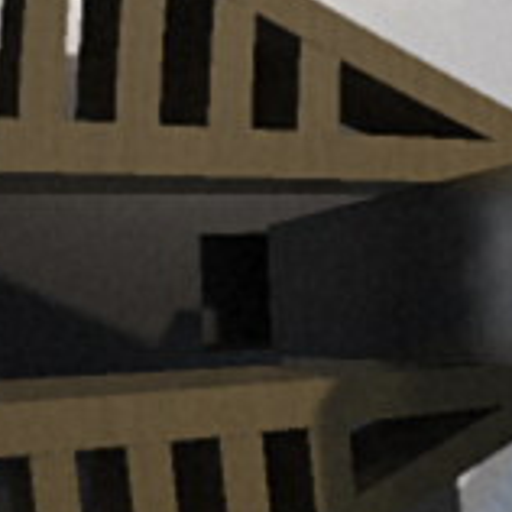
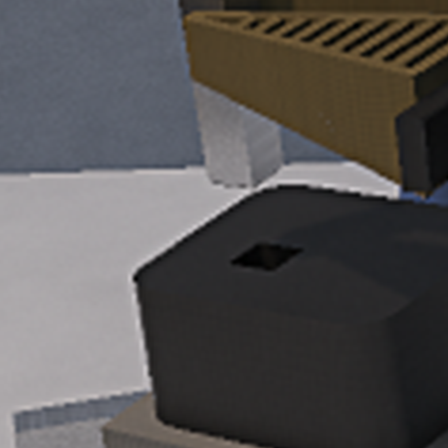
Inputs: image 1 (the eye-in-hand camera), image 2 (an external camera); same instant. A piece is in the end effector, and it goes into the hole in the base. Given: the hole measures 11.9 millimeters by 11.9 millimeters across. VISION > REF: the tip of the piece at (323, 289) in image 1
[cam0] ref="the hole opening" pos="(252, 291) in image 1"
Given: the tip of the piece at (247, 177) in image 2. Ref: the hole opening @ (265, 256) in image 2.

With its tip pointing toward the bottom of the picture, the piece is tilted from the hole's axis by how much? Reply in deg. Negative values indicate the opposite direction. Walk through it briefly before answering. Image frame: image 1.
Tip at (323, 289)
30 mm back along its center line: (454, 275)
If it were straight, that would be at (454, 287)
The difference has a component of 11.8 px toward the top of the picture
At about 13.92 px/mm, that's 11.8 / 13.92 = 0.8 mm
Its back end leans asin(0.8 / 30) = 2° that way, so its tip points toward the bottom of the picture
Final answer: 2
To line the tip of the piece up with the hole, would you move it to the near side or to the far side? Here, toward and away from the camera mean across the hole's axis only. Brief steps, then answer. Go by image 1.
Image 1: tip at (323, 289), hole at (252, 291)
Image 2: tip at (247, 177), hole at (265, 256)
Let g be the gap along the axis, d the offset away from image 1's camera, and s the offset downward in image 1
s ≈ -0.2 mm
In image 1 it looks 7.0 mm out along the axis: 0.28 g + 0.96 d = 7.0
In image 2 it looks 17.3 mm out along the axis: 0.91 g + 0.26 d + 0.31 s = 17.3
Solving: g = 18.5 mm, d = 1.9 mm
Final answer: Near side
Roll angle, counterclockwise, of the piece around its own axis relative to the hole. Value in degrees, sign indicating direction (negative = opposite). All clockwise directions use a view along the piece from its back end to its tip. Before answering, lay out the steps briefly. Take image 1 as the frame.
Across its tip, its midline runs from (321, 233) to (327, 344)
Matched to the hole, that would run from (321, 233) to (327, 344)
So it's rolled about 0°
Final answer: 0
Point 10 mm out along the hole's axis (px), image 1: (279, 291)
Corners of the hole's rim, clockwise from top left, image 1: (199, 232), (301, 232), (305, 347), (203, 353)
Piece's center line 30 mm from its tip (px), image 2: (226, 46)
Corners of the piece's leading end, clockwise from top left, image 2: (214, 183), (241, 165), (279, 170), (252, 189)
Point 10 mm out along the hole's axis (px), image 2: (259, 214)
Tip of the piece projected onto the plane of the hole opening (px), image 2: (257, 255)
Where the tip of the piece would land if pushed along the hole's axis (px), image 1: (269, 289)
